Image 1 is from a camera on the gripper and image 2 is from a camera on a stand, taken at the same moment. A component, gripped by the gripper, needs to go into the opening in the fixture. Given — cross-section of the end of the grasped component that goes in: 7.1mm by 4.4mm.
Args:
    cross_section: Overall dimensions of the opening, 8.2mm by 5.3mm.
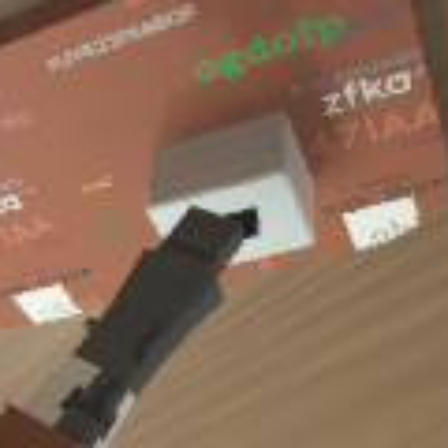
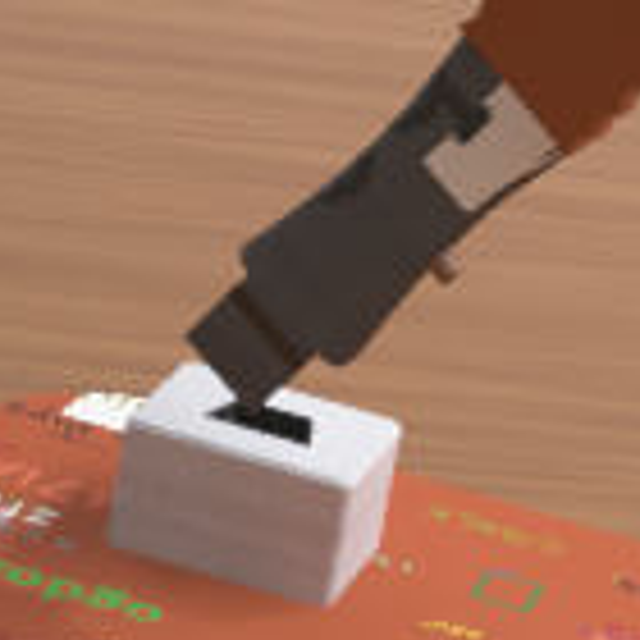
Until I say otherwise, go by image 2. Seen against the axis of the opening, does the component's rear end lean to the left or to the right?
right
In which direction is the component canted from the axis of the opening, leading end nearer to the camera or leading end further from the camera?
further
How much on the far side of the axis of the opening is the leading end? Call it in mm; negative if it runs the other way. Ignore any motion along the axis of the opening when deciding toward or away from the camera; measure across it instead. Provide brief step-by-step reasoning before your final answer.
Image 2: leading end at (230, 368), opening at (266, 419)
Image 1: leading end at (221, 225), opening at (230, 228)
Let g be the gap along the axis, d the offset away from image 2's camera, and s the offset to the right in image 2
s ≈ -3.1 mm
In image 2 it looks 3.0 mm out along the axis: 0.93 g + 0.37 d = 3.0
In image 1 it looks -1.0 mm across the axis (right is positive): 0.54 d - 0.84 s = -1.0
Solving: g = 5.9 mm, d = -6.7 mm
=> -6.7
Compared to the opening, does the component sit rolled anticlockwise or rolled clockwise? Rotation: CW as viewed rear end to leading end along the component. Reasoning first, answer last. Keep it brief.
Across its leading end, its midline runs from (197, 329) to (263, 407)
Matched to the opening, that would run from (194, 331) to (265, 404)
So it's rolled about 8° clockwise
=> clockwise
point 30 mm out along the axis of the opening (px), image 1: (226, 441)
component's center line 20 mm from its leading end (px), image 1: (117, 358)
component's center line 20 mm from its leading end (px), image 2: (418, 189)
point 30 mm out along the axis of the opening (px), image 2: (339, 14)
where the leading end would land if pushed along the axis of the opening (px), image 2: (216, 446)
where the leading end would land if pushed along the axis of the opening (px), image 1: (222, 186)
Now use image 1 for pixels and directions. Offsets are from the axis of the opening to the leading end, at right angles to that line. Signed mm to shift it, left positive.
-1.1 mm
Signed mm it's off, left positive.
1.1 mm
